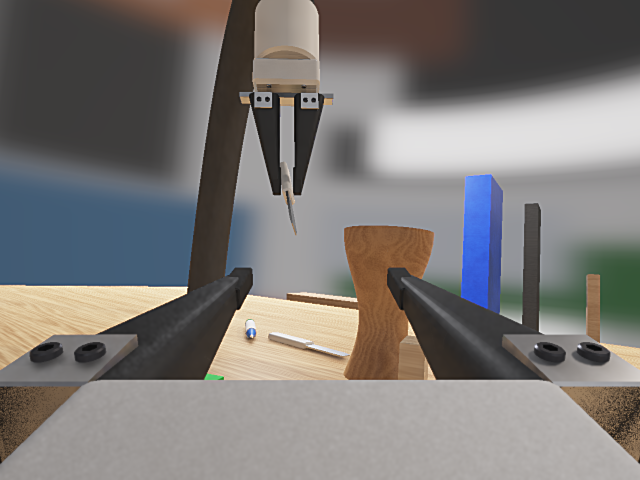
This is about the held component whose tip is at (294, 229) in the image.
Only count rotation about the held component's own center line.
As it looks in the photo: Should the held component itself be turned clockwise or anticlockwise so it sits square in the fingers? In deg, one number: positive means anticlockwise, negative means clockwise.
-15

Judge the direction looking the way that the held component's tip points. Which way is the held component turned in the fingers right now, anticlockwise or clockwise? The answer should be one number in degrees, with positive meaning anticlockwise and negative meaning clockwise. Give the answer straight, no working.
-15
